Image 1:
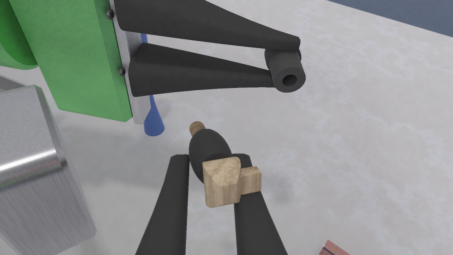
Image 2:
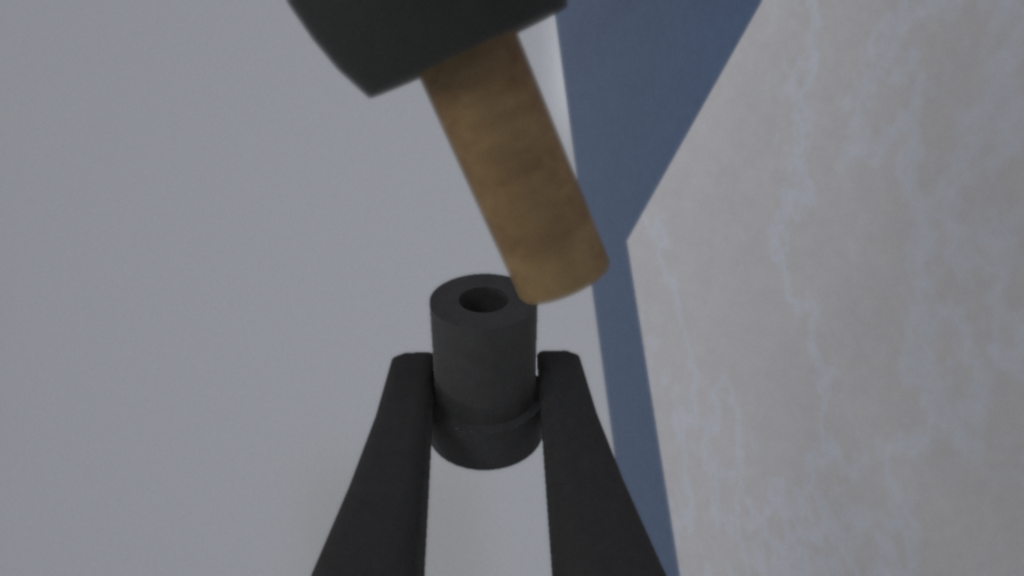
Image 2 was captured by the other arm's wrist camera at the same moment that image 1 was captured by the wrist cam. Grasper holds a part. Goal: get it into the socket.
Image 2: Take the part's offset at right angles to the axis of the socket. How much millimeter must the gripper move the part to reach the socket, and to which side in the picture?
7.6 mm to the left

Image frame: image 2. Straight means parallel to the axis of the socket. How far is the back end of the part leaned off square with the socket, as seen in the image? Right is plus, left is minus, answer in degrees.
-24°

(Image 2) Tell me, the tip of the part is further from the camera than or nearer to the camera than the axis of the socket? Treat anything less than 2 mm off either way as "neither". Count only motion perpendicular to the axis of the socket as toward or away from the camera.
Nearer

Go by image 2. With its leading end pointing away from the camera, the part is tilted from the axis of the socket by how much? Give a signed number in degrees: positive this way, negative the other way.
-12
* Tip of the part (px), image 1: (196, 128)
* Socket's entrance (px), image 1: (289, 80)
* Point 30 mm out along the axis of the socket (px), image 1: (302, 124)
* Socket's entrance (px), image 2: (483, 299)
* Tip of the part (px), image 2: (565, 281)
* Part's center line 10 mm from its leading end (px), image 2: (507, 145)
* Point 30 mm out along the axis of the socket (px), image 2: (480, 92)
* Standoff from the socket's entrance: 28.0 mm
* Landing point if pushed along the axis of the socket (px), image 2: (551, 555)
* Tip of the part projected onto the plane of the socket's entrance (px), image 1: (198, 86)

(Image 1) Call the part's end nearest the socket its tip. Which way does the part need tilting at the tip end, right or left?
Right

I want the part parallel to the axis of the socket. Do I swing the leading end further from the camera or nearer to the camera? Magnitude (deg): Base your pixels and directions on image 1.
21° nearer
